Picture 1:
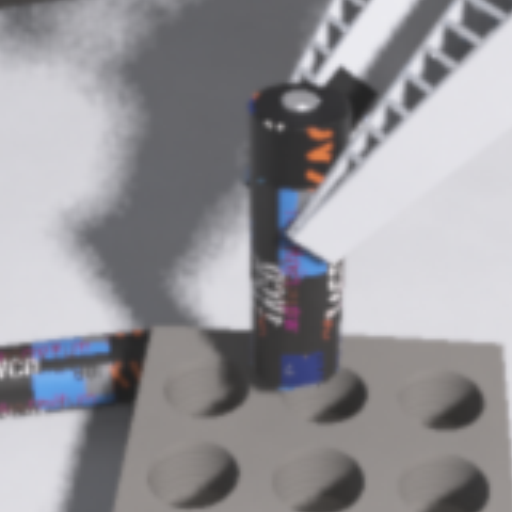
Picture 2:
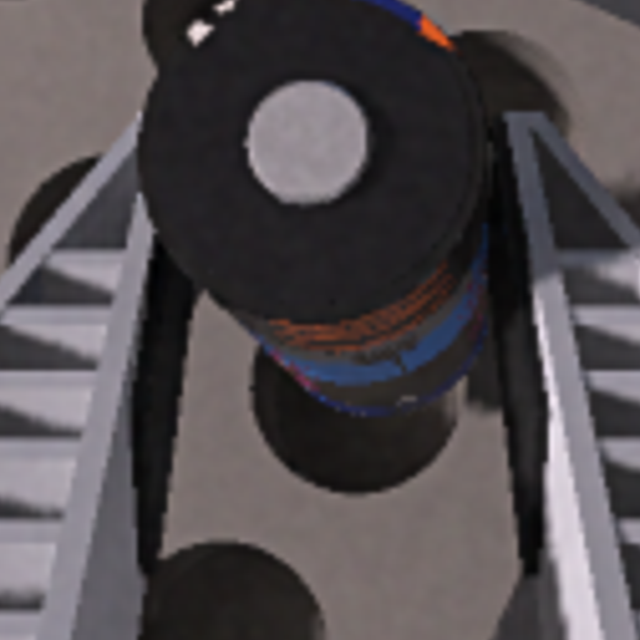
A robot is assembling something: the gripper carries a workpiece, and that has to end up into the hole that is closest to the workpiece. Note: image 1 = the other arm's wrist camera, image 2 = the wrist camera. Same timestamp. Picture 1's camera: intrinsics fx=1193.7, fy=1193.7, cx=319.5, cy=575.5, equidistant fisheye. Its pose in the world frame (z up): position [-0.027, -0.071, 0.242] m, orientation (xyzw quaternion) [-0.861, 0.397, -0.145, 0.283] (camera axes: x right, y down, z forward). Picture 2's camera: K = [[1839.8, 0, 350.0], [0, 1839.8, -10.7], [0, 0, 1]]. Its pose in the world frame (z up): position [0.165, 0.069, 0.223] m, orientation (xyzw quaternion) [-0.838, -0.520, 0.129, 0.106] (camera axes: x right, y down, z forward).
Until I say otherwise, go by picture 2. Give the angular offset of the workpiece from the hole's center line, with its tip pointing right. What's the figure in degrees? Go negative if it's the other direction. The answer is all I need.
-2
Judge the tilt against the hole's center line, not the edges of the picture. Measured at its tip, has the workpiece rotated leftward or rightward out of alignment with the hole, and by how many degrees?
Leftward, 2°
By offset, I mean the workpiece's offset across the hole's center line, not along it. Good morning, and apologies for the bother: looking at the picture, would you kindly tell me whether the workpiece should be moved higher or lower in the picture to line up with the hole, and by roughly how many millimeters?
Lower, by 6.3 mm
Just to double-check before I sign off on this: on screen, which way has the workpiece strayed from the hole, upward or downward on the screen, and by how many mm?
Upward, 6.3 mm
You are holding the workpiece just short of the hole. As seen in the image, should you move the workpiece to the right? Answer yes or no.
No
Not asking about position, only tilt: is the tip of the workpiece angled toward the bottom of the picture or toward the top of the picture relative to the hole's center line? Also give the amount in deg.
up, 1°
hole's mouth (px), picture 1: [324, 392]
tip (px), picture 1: [295, 362]
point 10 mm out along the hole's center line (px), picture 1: [325, 362]
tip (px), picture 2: [379, 304]
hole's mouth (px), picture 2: [356, 383]
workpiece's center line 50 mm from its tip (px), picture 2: [337, 207]
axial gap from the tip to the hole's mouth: 9.7 mm
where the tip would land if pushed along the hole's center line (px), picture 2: [388, 319]
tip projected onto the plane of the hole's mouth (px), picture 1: [295, 391]
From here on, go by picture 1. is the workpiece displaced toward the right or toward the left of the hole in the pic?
toward the left
